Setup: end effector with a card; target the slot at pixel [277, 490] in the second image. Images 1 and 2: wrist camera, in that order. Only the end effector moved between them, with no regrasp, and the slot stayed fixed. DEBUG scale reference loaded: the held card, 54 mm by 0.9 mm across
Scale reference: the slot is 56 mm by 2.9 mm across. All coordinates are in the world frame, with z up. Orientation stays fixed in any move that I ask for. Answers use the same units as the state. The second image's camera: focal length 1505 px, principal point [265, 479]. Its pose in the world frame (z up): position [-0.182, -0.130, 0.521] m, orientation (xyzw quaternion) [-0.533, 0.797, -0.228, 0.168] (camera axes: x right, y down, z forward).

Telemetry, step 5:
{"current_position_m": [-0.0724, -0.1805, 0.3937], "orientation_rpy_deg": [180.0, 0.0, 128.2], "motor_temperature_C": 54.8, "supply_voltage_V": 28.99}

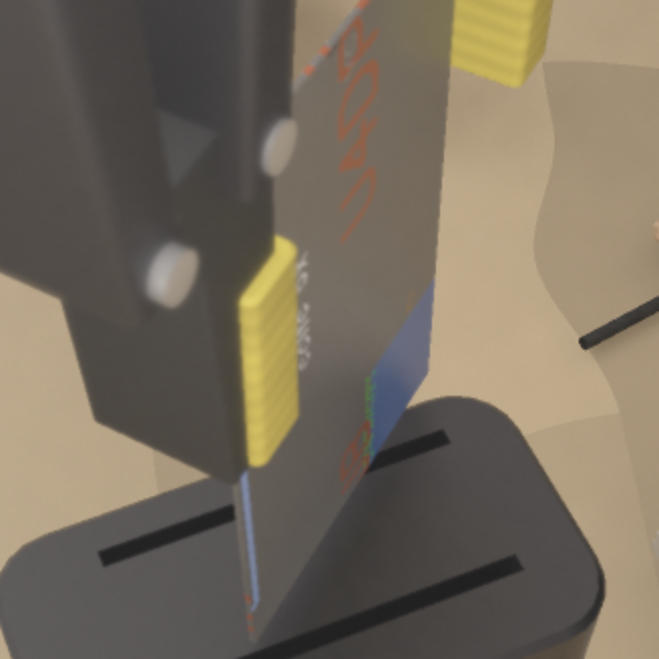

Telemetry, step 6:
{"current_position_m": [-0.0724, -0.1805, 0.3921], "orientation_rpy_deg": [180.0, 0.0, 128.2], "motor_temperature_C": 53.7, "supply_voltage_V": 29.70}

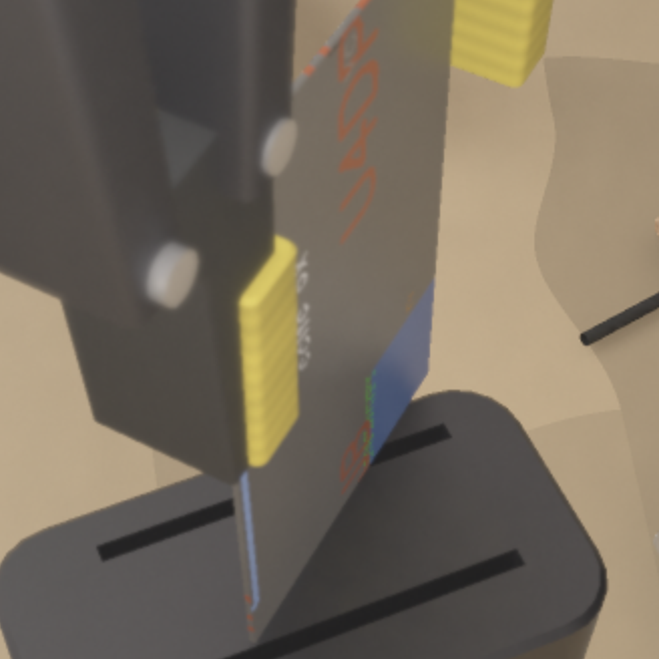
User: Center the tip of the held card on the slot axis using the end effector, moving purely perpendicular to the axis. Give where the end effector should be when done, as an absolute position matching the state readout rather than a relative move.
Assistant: [-0.0668, -0.1722, 0.3921]
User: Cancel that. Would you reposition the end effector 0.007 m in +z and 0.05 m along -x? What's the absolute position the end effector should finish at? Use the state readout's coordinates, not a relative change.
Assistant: [-0.1224, -0.1805, 0.3991]
